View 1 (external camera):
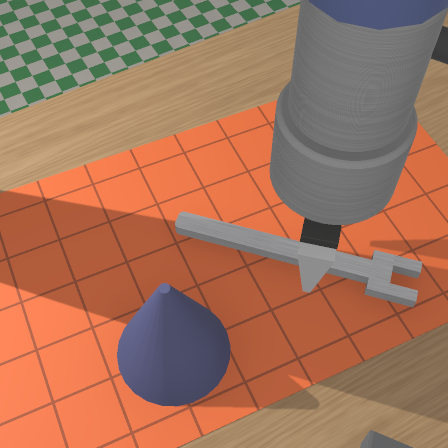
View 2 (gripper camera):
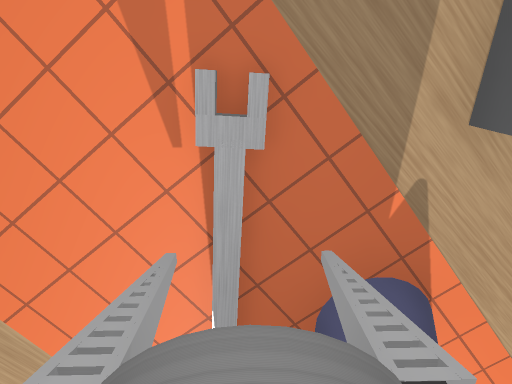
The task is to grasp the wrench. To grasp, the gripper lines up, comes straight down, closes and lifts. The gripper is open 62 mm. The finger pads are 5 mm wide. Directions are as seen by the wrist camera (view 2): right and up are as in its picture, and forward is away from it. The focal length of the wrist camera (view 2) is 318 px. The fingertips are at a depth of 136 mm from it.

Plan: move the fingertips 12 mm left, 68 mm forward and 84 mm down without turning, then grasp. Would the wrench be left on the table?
Yes.

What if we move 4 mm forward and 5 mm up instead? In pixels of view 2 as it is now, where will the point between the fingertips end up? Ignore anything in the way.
(249, 244)
